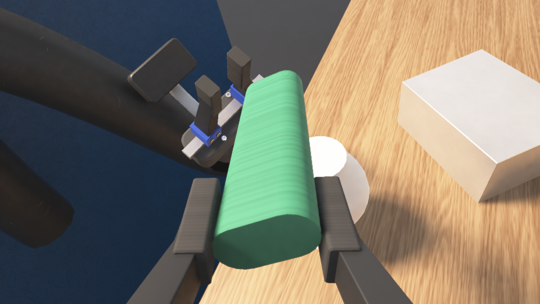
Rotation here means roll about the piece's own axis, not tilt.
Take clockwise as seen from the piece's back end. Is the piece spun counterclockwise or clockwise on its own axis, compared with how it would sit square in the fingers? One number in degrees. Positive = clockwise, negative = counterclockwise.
-23
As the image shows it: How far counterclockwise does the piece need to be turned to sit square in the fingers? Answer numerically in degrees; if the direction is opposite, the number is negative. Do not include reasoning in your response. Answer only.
-23
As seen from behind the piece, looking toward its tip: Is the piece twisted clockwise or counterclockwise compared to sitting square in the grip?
counterclockwise
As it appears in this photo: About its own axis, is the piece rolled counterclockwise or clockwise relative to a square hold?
counterclockwise
